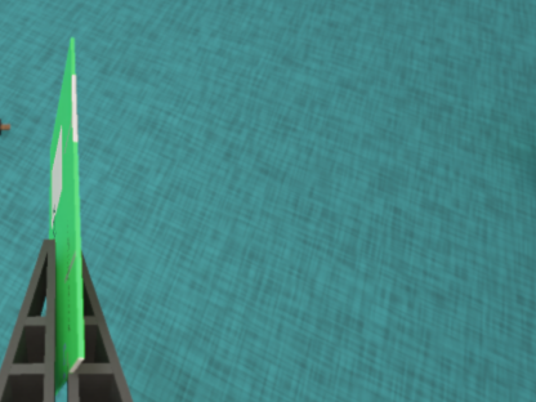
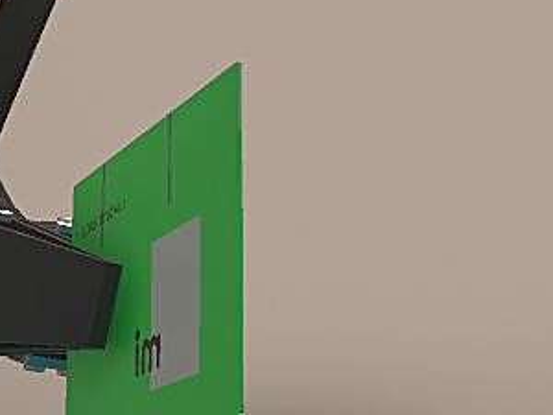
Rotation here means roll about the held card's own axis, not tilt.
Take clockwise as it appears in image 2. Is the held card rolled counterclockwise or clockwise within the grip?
counterclockwise
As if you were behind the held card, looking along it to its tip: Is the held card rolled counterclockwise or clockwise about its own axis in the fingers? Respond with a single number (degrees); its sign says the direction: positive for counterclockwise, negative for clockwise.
-7.4
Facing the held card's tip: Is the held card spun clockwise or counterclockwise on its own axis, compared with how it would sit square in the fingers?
counterclockwise
